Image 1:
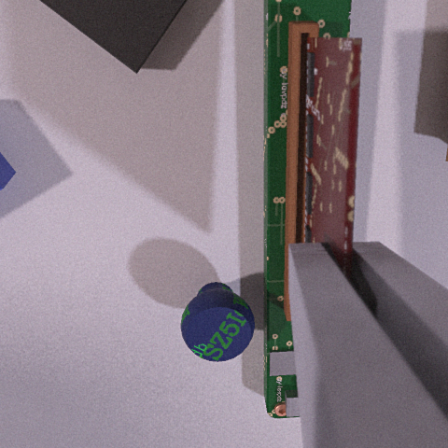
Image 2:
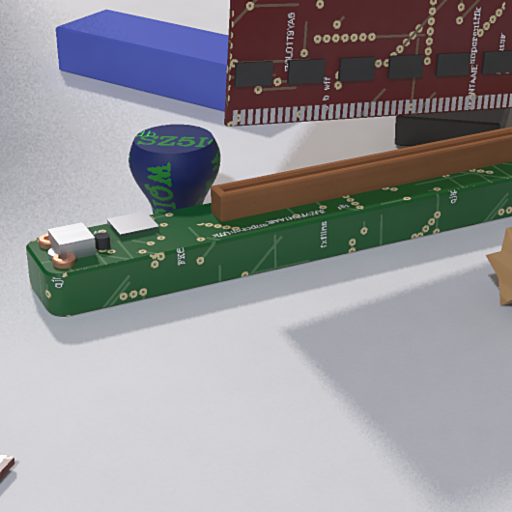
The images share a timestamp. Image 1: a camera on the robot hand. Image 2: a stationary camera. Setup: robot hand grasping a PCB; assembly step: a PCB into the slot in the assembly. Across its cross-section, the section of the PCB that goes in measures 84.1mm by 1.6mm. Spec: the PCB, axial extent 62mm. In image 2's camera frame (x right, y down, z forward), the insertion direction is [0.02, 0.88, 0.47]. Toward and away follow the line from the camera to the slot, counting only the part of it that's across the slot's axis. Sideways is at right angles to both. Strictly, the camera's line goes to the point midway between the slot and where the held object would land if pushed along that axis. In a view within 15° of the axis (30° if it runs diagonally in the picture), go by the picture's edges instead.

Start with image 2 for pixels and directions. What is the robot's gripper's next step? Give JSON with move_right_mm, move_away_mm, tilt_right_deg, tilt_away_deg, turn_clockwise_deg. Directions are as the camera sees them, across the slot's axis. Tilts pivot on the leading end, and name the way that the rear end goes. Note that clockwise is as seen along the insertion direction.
{"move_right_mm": -0.3, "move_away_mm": -0.2, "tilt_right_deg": -4, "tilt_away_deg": -6, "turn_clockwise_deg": 0}
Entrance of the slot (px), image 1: (301, 190)
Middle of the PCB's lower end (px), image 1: (308, 203)
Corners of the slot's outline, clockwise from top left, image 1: (301, 38), (310, 38), (301, 311), (293, 312)
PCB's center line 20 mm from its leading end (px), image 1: (317, 224)
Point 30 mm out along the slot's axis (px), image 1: (321, 231)
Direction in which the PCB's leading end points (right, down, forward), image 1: [-0.02, -0.37, 0.93]
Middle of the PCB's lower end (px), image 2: (377, 116)
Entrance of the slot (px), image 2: (375, 158)
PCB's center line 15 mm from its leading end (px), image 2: (382, 57)
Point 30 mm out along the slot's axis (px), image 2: (378, 45)
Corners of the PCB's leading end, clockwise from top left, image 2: (231, 124), (506, 106), (510, 108), (234, 126)
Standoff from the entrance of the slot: 11.5 mm
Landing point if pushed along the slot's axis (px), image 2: (376, 158)
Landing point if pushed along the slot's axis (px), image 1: (301, 189)
